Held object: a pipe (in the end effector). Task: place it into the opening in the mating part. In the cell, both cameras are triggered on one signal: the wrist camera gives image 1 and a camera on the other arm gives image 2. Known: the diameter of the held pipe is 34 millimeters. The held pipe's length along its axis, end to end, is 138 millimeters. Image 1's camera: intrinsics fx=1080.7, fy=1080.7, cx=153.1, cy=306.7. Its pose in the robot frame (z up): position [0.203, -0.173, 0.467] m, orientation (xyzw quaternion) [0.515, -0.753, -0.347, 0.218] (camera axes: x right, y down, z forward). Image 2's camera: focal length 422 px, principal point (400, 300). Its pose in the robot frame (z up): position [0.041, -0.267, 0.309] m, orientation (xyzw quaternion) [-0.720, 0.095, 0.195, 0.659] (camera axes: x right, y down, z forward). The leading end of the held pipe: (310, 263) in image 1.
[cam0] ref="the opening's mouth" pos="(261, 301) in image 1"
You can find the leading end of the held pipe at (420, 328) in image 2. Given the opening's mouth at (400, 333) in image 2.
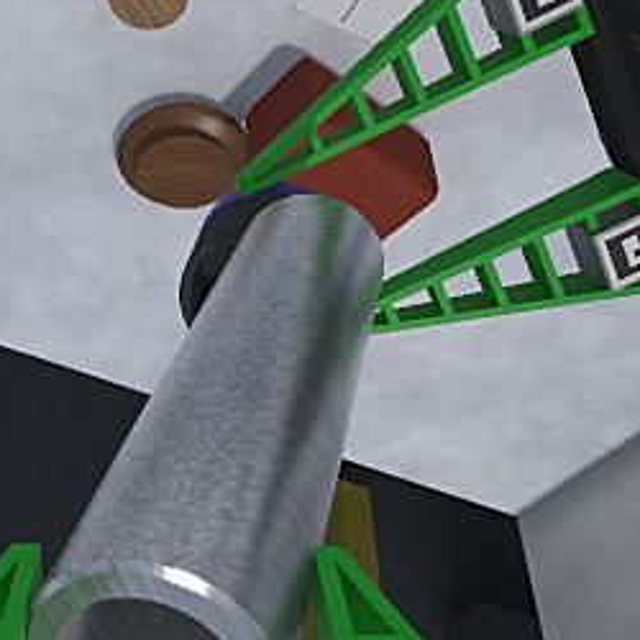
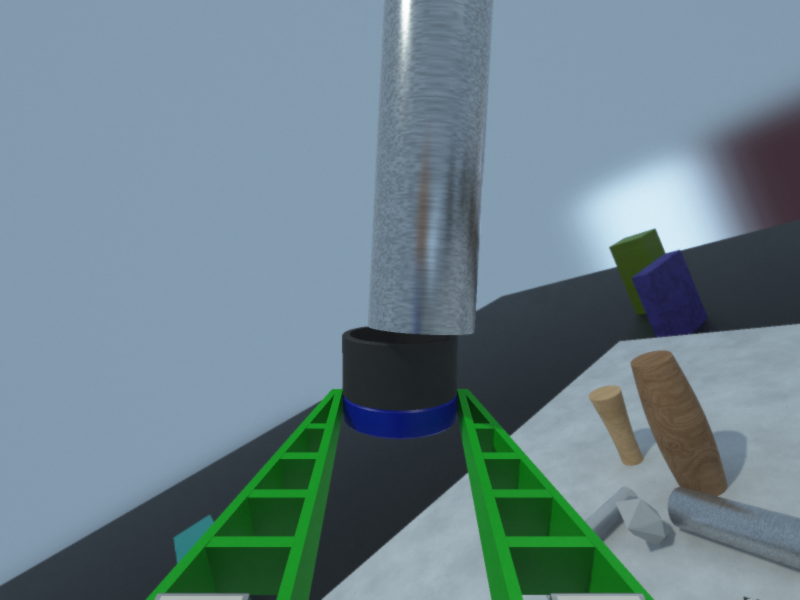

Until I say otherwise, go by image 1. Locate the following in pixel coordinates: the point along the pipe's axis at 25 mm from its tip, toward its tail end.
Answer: (293, 306)
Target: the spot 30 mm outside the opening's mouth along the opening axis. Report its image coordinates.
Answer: (247, 359)
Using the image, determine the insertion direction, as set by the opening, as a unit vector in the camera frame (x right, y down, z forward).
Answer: [0.20, -0.43, 0.88]
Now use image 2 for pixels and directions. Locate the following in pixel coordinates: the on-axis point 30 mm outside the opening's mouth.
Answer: (400, 248)
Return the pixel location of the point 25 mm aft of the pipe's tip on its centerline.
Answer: (424, 250)
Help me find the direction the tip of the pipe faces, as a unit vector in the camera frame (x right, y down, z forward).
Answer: [-0.05, 1.00, 0.03]
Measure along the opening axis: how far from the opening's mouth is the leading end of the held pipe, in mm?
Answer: 4.3 mm
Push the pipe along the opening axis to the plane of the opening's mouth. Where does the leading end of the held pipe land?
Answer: (420, 341)
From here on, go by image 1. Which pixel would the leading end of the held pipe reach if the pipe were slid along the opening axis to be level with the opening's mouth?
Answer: (311, 255)
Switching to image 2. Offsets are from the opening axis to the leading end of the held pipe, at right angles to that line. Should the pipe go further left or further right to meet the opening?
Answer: left
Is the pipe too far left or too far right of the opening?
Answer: right
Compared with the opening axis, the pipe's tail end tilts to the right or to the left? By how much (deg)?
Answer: 3° right
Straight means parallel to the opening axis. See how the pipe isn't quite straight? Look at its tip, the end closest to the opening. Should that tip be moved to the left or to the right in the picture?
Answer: Right
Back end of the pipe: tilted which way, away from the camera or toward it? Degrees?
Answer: Away from the camera, 4°
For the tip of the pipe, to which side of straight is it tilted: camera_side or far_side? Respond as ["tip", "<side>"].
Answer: ["tip", "camera_side"]
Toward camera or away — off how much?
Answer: 15.9 mm toward the camera.
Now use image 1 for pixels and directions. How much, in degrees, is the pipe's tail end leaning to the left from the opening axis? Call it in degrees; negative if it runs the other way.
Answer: 5
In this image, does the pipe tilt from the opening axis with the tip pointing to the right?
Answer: Yes
